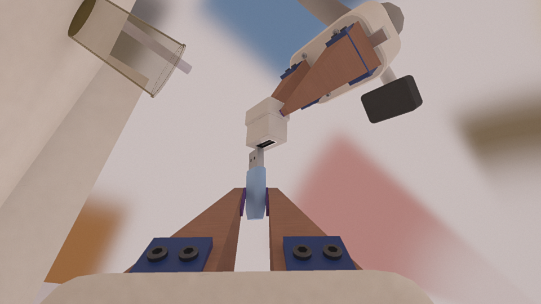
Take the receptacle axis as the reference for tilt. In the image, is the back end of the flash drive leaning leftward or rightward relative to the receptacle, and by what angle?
Rightward, 2°

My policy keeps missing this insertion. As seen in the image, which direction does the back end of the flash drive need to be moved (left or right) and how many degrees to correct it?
Left, 2 degrees

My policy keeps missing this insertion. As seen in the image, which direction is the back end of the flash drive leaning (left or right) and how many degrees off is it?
Right, 2 degrees

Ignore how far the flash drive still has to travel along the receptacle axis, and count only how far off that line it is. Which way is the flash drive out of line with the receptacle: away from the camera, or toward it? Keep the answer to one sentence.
It is out of line away from the camera.

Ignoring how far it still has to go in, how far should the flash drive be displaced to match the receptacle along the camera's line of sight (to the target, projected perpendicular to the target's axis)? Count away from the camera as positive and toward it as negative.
-10.9 mm

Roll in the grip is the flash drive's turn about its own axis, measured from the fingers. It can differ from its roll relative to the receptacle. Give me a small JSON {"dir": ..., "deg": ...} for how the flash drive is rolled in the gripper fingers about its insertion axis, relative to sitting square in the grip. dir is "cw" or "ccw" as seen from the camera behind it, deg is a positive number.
{"dir": "cw", "deg": 27}

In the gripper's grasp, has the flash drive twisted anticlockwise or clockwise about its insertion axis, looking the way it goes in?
Clockwise

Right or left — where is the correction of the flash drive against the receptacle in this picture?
Right

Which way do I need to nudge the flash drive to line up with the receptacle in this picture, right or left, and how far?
Right, 5.4 mm

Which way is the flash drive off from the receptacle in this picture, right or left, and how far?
Left, 5.4 mm

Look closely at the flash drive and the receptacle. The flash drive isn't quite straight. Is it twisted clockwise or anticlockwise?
anticlockwise

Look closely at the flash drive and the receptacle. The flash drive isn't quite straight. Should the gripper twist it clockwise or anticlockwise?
clockwise

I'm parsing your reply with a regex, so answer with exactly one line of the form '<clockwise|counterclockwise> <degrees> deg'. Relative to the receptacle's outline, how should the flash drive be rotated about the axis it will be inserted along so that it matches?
clockwise 11 deg
